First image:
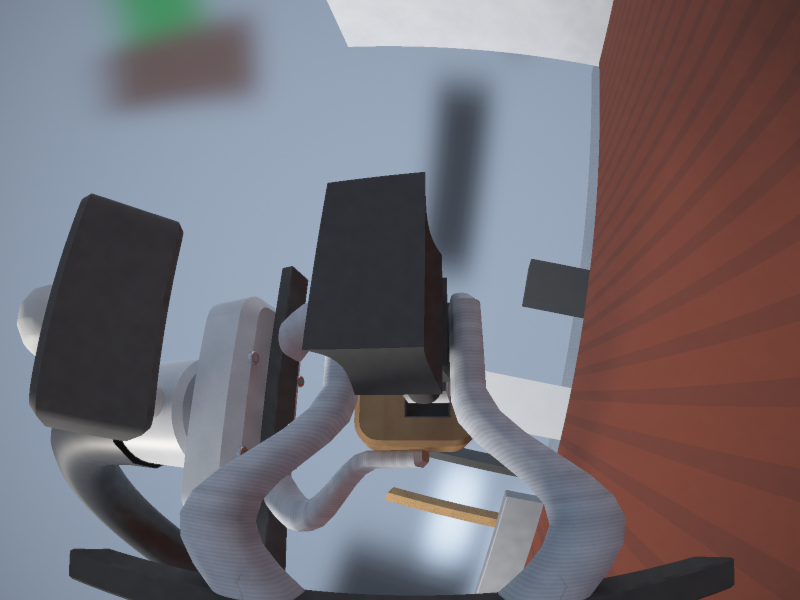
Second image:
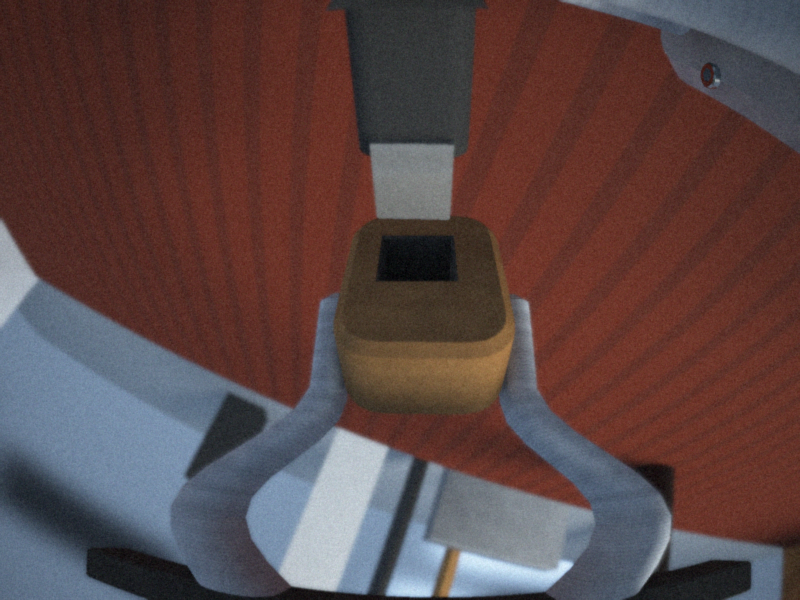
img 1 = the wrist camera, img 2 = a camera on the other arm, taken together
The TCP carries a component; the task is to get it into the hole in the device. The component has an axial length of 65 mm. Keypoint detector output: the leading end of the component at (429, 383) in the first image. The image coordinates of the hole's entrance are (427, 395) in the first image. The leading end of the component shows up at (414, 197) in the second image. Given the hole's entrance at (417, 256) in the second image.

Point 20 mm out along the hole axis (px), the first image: (430, 375)
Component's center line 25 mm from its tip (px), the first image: (415, 353)
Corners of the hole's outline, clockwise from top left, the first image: (406, 374), (448, 374), (448, 415), (406, 415)
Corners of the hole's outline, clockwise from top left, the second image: (384, 237), (451, 237), (455, 279), (378, 279)
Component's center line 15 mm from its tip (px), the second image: (413, 112)
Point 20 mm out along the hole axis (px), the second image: (415, 148)
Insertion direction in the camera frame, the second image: [0.04, 0.72, 0.69]
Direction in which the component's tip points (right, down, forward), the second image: [0.04, 0.60, 0.80]
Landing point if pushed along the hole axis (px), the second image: (415, 256)
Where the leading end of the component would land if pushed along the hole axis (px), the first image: (428, 394)
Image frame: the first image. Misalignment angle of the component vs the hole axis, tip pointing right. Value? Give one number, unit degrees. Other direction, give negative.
+9
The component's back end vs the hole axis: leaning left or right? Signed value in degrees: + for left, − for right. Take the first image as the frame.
+9
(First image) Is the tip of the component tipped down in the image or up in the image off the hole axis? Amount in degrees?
0 degrees
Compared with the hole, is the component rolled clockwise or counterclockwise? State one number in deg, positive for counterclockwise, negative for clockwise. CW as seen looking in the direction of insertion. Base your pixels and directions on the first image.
-1
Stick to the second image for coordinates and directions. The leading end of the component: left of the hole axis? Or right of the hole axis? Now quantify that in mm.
0 mm
